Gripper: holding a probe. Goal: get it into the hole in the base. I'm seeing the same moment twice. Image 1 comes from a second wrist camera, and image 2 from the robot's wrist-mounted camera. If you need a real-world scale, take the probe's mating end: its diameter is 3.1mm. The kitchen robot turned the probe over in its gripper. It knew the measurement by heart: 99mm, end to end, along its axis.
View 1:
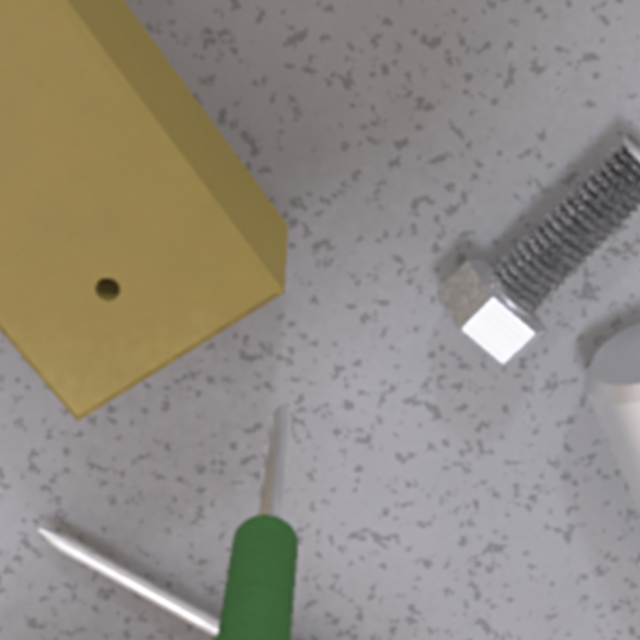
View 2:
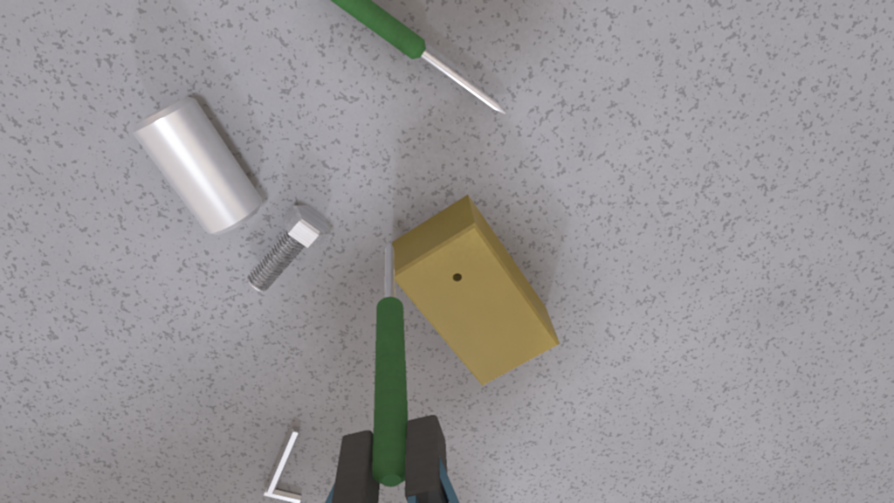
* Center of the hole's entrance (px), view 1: (107, 289)
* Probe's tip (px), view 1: (282, 405)
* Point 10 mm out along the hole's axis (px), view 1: (98, 318)
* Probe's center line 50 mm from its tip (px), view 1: (259, 593)
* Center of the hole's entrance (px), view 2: (457, 277)
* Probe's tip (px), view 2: (389, 242)
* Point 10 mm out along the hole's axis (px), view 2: (459, 291)
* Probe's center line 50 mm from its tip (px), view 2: (390, 331)
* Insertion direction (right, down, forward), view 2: [-0.06, -0.46, 0.88]
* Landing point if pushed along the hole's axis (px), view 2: (389, 238)
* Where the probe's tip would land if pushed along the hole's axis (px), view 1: (283, 394)

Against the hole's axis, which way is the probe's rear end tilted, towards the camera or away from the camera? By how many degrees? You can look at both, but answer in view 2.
Away, 2.7°

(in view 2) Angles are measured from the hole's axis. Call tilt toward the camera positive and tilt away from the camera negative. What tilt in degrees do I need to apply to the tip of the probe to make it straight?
-2.7°

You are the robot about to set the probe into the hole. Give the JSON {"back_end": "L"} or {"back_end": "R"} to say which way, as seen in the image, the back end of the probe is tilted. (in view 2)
{"back_end": "R"}

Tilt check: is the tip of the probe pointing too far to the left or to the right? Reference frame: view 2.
left

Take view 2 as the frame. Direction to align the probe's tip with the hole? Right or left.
Right

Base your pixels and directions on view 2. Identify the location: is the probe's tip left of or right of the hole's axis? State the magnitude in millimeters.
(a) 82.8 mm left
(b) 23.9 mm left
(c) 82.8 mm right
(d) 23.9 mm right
b

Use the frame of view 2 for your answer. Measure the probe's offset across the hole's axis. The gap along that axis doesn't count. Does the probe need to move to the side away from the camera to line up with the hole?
Yes

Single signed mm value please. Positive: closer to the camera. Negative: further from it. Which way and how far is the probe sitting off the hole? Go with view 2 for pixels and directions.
17.8
